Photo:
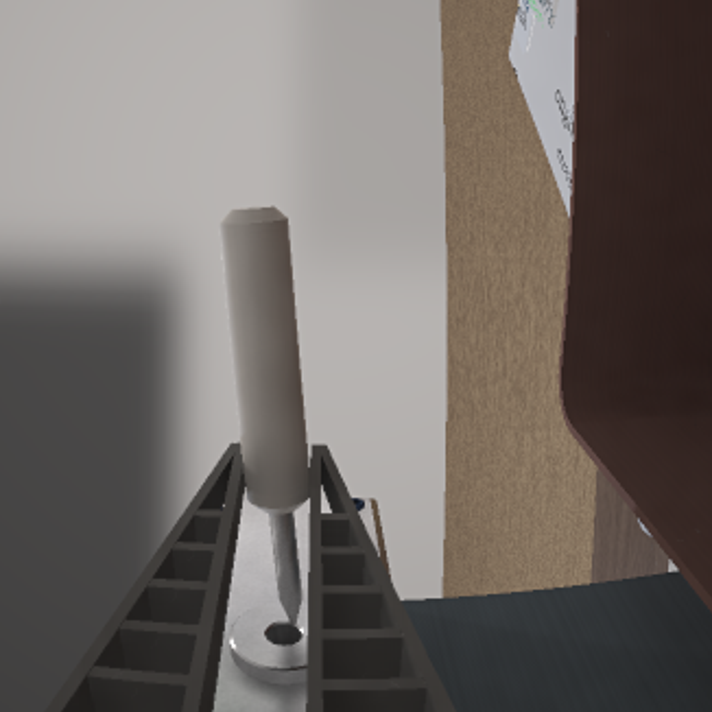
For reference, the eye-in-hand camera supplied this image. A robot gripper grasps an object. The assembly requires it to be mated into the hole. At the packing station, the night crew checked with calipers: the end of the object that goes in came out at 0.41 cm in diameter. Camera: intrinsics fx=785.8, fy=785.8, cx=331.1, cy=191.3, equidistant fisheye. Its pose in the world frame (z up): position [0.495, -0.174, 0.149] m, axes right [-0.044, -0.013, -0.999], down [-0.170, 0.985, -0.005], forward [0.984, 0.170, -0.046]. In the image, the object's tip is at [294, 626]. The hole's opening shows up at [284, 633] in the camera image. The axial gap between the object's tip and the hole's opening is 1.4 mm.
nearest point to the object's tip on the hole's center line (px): [284, 627]

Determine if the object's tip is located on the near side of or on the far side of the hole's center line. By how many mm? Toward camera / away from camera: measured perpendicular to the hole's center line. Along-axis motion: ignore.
far side, 0.4 mm

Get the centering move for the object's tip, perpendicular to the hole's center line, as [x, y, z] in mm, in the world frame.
[-0.4, 0.0, 1.7]

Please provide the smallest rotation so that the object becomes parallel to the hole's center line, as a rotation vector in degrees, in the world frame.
[5, 0, -8]

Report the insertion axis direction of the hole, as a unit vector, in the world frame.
[0.00, 1.00, 0.00]

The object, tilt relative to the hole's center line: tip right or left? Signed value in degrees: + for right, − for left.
5

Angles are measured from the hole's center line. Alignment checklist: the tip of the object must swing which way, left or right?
left

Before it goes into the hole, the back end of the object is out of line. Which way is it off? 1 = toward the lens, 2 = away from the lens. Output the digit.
2

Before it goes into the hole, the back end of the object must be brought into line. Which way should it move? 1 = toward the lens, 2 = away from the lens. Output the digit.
1
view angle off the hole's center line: 48°

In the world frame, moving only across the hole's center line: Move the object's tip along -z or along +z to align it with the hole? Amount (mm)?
+z, 1.7 mm
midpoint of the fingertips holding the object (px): [278, 457]
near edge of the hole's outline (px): [284, 644]
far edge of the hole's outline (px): [284, 622]
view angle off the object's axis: 57°
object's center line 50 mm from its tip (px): [265, 356]
